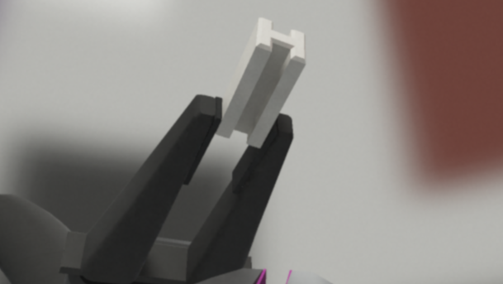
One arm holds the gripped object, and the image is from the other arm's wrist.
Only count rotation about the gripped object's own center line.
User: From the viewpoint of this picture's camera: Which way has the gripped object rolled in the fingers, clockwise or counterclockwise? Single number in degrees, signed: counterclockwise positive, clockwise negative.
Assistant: -7
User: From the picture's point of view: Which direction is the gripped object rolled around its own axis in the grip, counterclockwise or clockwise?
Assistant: clockwise
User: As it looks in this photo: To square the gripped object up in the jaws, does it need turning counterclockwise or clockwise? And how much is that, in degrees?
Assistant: counterclockwise, 7°
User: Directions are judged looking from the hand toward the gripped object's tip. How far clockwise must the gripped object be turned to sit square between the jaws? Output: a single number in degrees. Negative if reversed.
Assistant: 7
